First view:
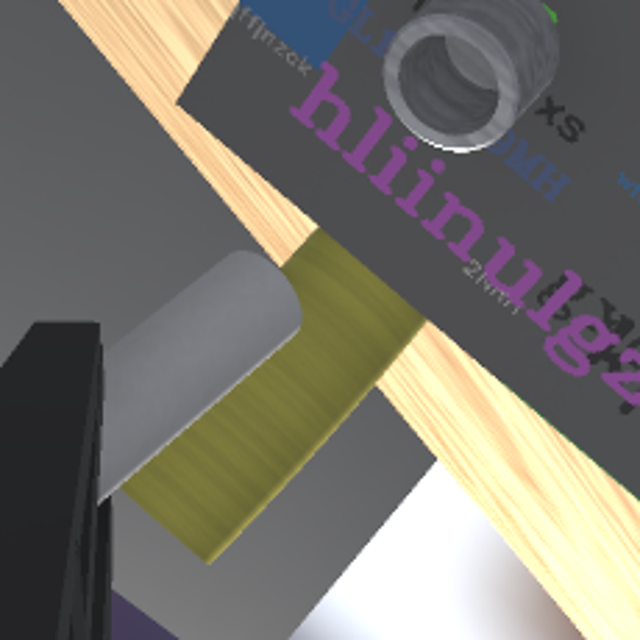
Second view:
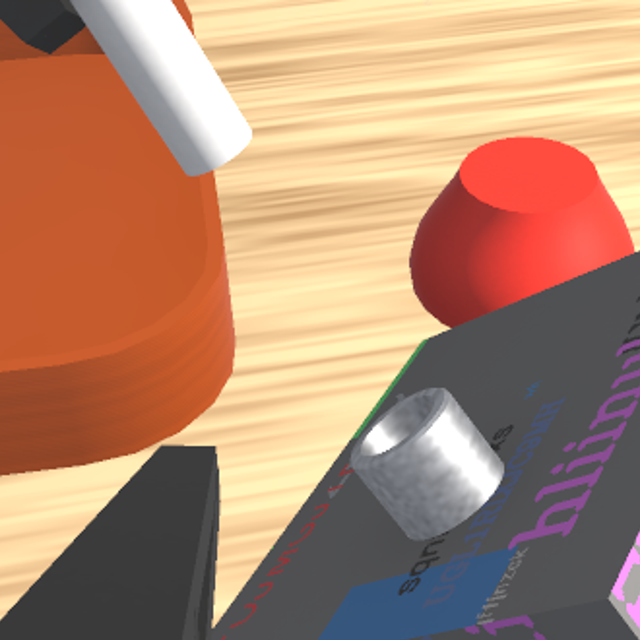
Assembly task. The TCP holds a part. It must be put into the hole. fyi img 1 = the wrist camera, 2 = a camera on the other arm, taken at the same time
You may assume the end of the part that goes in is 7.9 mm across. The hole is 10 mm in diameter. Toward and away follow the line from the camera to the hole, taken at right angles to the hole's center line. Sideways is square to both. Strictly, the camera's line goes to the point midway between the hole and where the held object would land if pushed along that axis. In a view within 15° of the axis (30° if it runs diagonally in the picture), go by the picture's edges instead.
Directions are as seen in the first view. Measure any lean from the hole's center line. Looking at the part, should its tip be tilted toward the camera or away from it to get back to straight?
away
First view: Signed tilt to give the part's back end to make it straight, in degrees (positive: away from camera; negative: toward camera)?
-13°
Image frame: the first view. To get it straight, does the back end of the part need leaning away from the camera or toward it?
Toward the camera
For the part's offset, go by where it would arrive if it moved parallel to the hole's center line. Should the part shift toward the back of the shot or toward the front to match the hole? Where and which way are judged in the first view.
Toward the front
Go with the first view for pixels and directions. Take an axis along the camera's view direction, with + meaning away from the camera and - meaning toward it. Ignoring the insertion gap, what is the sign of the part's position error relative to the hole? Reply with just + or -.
+
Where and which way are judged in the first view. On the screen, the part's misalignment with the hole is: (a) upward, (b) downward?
(b) downward
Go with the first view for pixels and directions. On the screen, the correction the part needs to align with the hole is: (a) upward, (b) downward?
(a) upward
